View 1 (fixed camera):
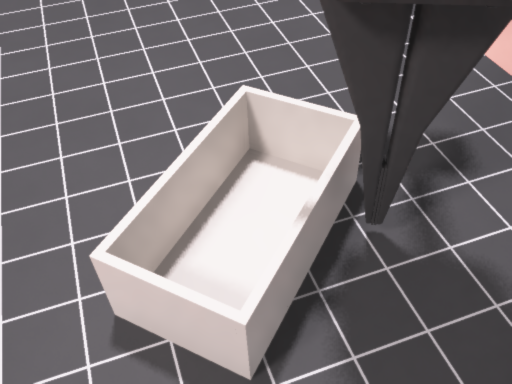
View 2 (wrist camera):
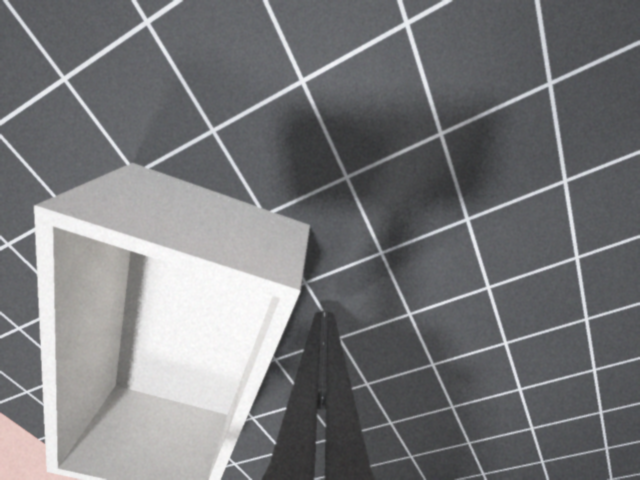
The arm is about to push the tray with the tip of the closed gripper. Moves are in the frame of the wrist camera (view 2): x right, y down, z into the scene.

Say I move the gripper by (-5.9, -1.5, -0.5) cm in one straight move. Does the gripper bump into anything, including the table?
Yes

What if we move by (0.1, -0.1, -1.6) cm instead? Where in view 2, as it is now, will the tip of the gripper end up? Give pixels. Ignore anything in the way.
(328, 326)

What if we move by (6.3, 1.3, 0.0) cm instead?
(483, 351)

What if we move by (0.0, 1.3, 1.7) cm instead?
(323, 339)
